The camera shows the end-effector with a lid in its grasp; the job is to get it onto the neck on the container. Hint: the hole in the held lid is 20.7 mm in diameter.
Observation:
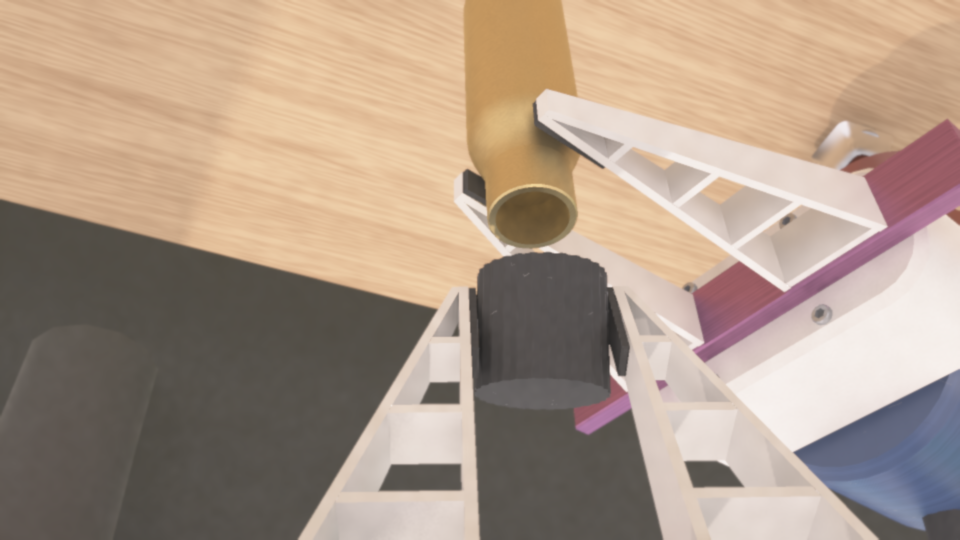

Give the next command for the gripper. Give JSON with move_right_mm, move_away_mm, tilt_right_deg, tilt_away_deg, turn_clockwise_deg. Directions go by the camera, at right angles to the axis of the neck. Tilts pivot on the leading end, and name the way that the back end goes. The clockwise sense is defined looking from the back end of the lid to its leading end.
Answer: {"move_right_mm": -0.7, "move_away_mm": -4.9, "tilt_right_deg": 5, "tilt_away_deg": -20, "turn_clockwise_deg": 0}

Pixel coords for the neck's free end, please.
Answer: (532, 218)

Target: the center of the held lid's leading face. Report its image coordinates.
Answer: (541, 276)

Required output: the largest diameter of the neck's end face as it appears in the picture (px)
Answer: 91 px

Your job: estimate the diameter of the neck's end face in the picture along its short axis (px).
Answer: 64 px

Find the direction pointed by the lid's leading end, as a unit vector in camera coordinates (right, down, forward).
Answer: [0.02, -0.93, 0.36]

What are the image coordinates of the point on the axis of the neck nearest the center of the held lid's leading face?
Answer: (536, 260)

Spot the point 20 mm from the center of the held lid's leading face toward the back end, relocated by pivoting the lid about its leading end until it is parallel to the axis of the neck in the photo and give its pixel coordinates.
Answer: (549, 356)

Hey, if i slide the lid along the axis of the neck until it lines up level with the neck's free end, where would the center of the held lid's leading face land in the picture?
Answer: (537, 234)

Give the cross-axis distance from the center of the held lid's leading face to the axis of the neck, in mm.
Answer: 4.9 mm
